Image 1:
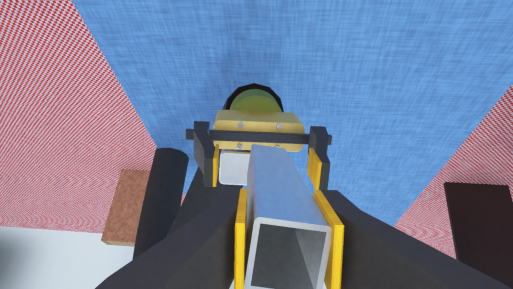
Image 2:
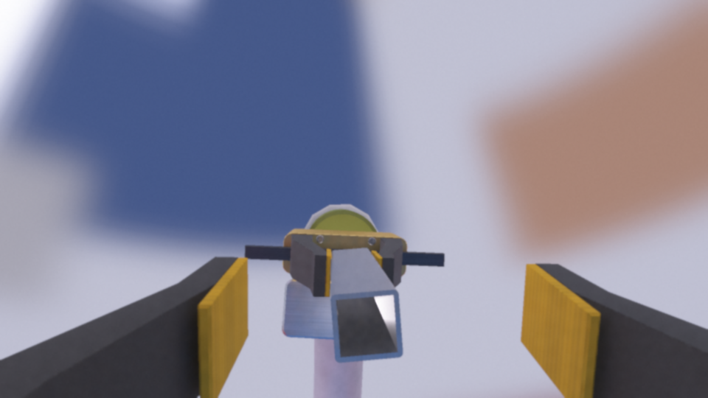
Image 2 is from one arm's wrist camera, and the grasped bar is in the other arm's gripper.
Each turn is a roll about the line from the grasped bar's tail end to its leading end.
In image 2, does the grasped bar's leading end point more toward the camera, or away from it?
toward

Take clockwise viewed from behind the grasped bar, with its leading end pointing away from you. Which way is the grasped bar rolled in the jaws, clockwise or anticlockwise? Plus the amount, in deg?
7° clockwise
